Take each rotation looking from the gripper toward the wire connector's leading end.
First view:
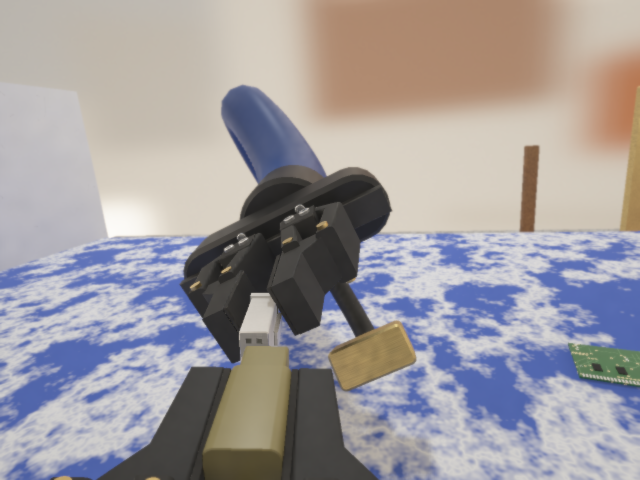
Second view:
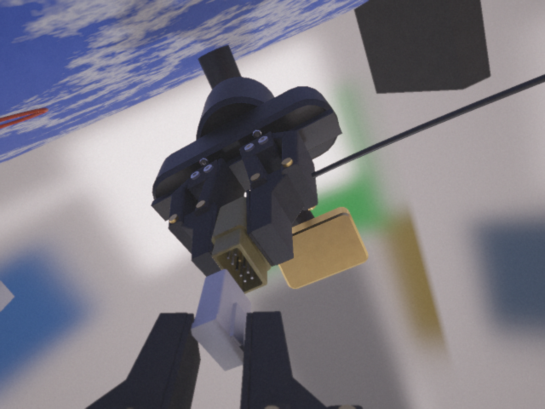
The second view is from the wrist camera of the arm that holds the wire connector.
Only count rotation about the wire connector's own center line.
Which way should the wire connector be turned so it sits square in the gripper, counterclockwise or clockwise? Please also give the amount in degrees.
27° clockwise
